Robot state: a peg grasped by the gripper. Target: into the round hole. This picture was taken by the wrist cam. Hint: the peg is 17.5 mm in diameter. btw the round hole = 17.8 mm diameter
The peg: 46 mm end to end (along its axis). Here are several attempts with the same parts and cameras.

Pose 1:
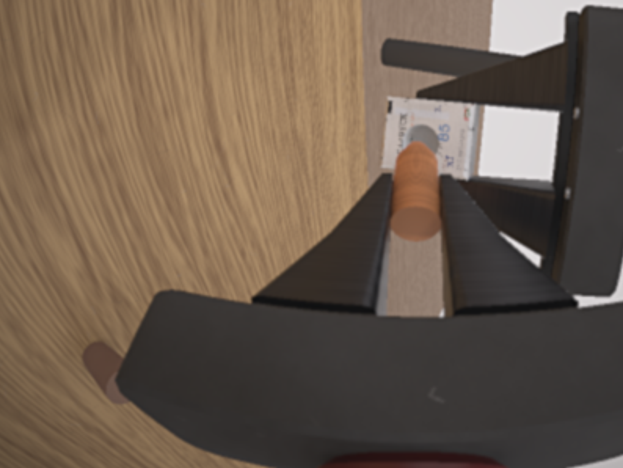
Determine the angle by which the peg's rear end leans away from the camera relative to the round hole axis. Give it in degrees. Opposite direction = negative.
-10
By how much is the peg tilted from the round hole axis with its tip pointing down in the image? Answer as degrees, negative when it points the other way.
-34
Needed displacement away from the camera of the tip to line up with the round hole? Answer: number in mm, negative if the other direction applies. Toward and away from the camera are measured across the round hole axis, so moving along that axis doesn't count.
2

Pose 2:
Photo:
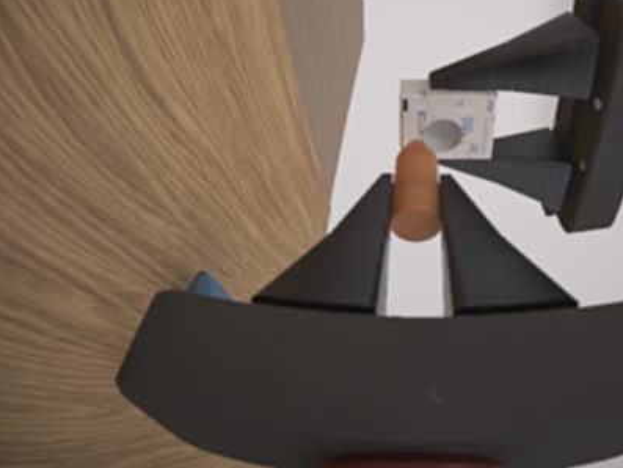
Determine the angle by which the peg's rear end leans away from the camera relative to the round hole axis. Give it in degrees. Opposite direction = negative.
3
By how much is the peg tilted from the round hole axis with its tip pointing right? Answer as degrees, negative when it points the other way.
0
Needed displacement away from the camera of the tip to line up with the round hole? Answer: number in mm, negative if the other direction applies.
1

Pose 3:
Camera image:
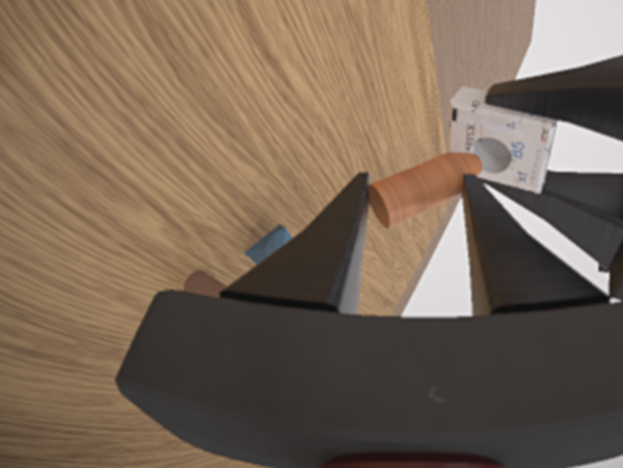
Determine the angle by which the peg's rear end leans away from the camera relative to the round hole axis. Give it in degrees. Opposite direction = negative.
12
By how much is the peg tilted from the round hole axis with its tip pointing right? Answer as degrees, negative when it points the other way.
30
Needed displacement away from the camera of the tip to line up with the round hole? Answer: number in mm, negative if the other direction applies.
-4

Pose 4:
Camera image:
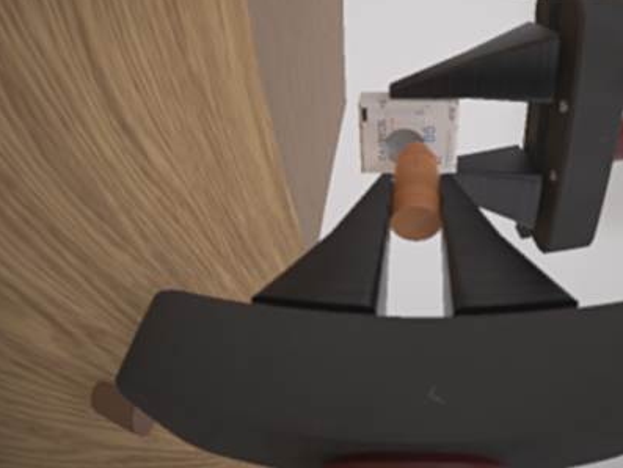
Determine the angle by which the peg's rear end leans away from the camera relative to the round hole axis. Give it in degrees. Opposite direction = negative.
9
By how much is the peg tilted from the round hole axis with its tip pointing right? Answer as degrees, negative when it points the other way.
3
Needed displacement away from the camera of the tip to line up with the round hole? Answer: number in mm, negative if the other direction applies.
0

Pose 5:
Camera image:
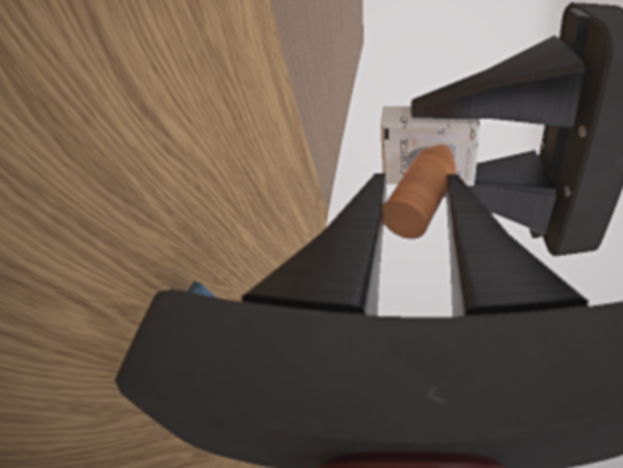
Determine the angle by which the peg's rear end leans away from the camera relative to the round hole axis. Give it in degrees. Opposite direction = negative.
-3
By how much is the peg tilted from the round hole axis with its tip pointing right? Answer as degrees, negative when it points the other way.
20
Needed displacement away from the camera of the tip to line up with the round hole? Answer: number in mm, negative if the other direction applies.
8

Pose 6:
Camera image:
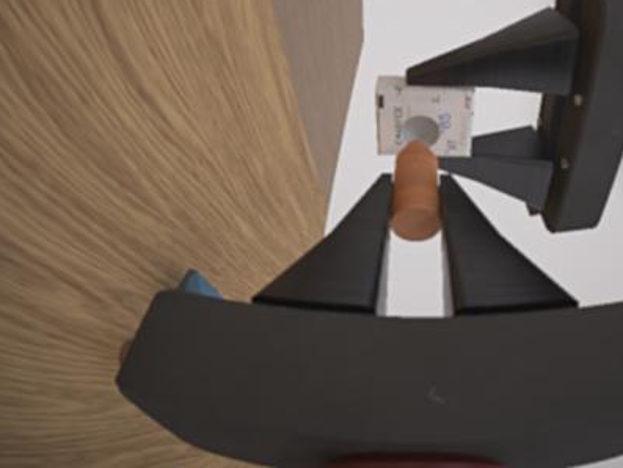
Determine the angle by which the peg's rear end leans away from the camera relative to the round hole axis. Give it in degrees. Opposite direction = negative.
2
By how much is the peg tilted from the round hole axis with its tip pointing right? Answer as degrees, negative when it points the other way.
0
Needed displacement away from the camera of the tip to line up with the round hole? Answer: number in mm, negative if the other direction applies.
-3

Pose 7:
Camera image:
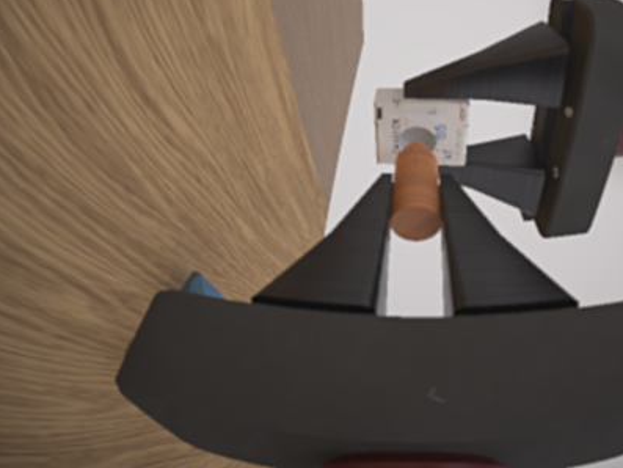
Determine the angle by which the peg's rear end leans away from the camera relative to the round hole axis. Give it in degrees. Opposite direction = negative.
0
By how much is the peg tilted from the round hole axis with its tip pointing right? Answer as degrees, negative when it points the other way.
0
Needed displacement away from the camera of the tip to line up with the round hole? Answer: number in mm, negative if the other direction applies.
5

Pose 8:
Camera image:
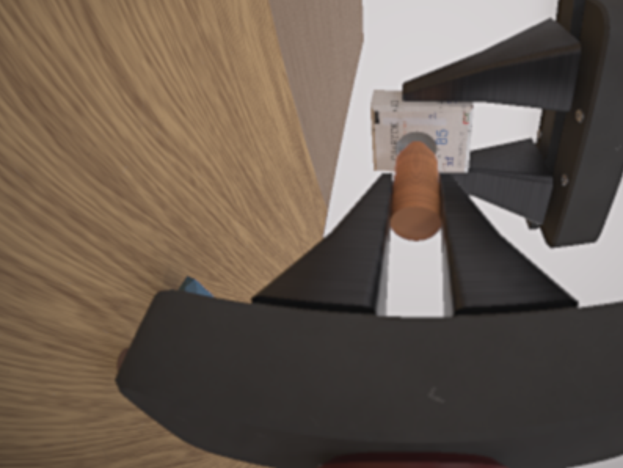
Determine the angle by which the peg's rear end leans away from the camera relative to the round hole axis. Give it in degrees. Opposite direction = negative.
0
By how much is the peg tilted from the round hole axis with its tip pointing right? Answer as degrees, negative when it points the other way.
0
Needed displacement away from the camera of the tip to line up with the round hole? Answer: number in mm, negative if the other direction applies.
0
